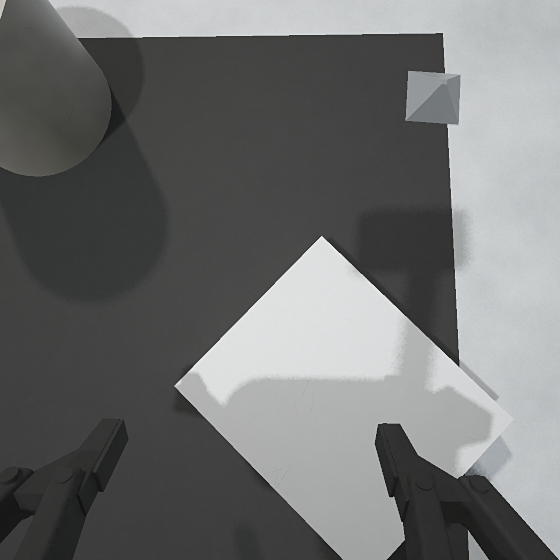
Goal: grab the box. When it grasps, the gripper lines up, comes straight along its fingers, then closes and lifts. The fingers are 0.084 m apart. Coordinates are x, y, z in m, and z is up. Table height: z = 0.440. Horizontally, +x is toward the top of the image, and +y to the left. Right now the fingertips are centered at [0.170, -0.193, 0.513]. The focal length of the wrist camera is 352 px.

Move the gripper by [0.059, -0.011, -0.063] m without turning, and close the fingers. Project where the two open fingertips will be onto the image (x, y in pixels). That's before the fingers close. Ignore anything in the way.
[204, 273] and [363, 275]

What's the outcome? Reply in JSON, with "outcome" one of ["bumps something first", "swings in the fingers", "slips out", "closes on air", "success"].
{"outcome": "bumps something first"}

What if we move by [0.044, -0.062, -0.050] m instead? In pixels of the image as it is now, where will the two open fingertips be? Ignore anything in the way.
[301, 302] and [474, 304]

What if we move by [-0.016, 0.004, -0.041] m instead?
[157, 434] and [344, 437]

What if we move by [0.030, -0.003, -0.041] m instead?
[174, 331] and [357, 334]

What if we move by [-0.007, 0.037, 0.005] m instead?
[4, 456] and [265, 461]
